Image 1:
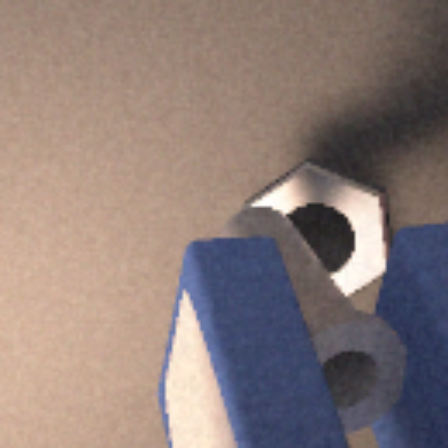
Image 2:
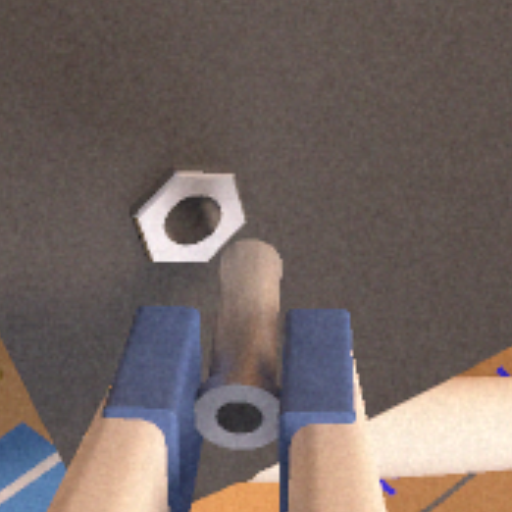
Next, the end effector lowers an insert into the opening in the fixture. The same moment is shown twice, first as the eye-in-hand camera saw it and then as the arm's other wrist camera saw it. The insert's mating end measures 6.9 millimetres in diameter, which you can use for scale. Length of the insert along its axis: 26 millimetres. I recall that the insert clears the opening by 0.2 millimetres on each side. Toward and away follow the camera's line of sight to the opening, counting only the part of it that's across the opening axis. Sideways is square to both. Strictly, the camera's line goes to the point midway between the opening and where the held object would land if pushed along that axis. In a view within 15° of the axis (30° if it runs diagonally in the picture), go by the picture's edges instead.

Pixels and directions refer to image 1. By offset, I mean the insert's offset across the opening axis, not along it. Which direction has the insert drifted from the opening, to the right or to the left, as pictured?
It has drifted to the left.

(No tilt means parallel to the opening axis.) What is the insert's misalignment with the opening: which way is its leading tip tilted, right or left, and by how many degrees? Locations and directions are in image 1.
Left, 25 degrees

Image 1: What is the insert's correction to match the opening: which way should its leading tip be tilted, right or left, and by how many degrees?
Right, 25 degrees

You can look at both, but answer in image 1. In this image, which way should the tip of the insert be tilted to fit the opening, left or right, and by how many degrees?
Right, 25 degrees
